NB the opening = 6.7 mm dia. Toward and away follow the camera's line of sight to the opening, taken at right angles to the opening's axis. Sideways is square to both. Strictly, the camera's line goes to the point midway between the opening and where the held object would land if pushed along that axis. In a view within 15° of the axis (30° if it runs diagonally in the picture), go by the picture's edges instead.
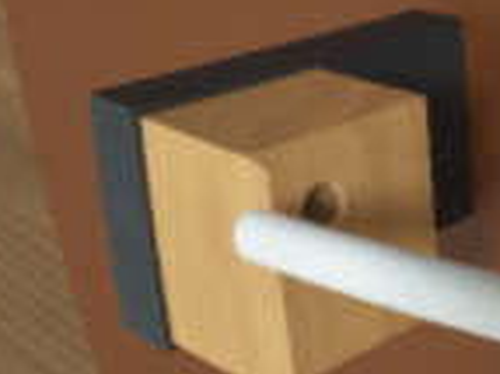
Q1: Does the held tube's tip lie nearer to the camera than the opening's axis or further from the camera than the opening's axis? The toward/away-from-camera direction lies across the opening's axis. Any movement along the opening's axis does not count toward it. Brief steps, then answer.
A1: Leading end at (257, 234), opening at (324, 208)
Gap along the axis ≈ 7.6 mm
Pushed straight in, it lands at (218, 218)
Its miss has a component of 96.8 px nearer to the camera
Scale that way ≈ 5.71 px/mm
Offset = 96.8 / 5.71 = 17.0 mm
Answer: Nearer

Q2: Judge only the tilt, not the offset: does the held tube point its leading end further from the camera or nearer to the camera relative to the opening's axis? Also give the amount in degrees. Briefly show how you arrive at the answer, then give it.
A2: Leading end at (257, 234)
30 mm back along its center line: (425, 286)
If it were straight, that would be at (445, 307)
The difference has a component of 23.9 px nearer to the camera
At about 6.15 px/mm, that's 23.9 / 6.15 = 3.9 mm
Its tail end leans asin(3.9 / 30) = 7° that way, so its leading end points further from the camera
Answer: Further, 7°

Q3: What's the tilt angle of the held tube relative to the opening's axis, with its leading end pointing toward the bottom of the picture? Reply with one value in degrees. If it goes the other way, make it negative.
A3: 3

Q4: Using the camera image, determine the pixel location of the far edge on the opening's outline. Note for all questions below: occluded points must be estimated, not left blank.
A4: (340, 215)

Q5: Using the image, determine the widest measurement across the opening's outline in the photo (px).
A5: 49 px

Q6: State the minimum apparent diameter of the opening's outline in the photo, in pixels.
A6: 35 px

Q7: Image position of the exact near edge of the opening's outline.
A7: (307, 202)
